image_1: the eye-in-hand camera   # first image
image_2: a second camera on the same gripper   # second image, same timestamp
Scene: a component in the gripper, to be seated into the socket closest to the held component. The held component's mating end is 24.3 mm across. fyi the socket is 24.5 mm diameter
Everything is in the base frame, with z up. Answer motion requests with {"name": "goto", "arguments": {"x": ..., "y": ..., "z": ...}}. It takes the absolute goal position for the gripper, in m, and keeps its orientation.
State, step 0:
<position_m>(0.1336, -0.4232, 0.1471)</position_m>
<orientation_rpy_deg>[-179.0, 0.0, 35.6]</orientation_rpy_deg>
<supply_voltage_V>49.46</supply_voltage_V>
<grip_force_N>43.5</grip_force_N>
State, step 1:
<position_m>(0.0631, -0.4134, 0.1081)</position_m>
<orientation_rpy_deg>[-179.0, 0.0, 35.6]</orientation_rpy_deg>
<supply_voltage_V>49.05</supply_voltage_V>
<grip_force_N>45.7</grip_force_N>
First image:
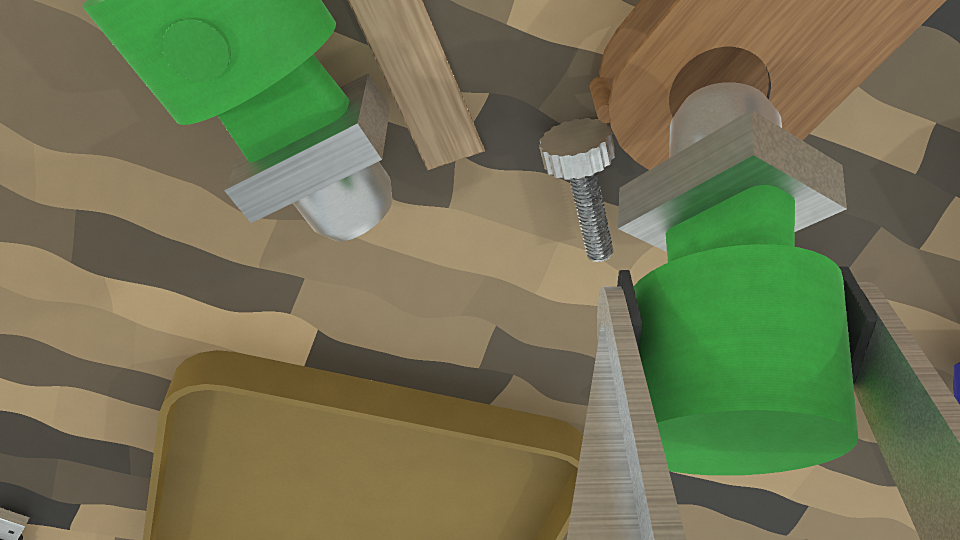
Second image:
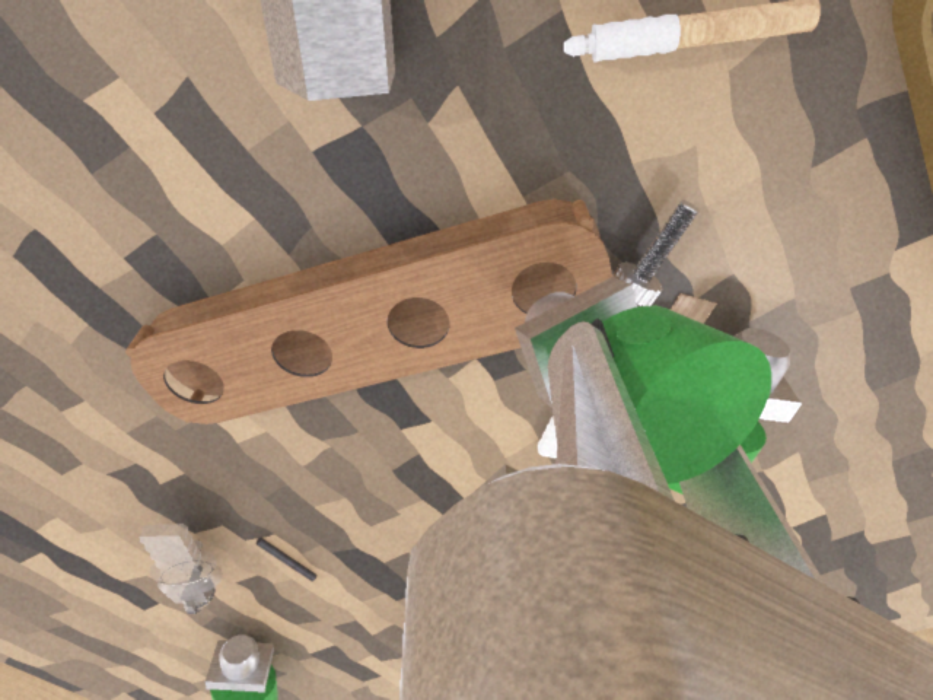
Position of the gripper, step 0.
(0.1336, -0.4232, 0.1471)
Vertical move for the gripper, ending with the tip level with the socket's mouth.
{"name": "goto", "arguments": {"x": 0.0631, "y": -0.4134, "z": 0.0938}}
